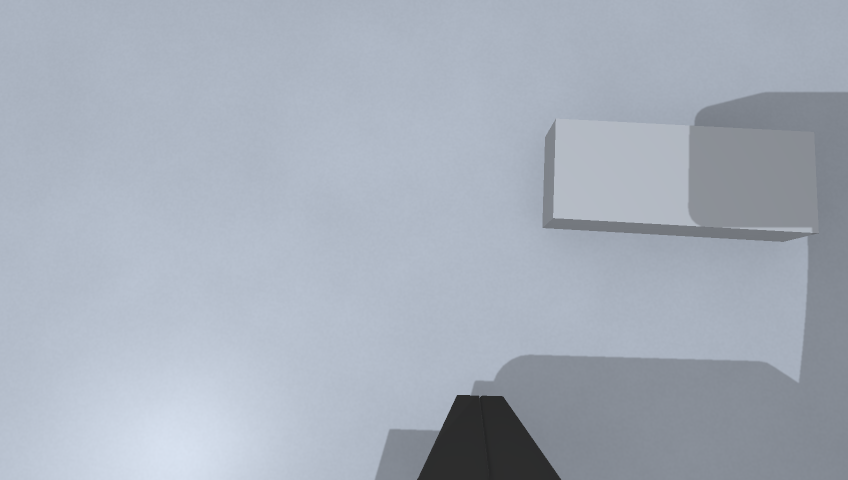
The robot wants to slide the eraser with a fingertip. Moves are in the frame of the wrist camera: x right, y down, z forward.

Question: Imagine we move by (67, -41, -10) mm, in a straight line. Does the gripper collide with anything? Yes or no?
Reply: No
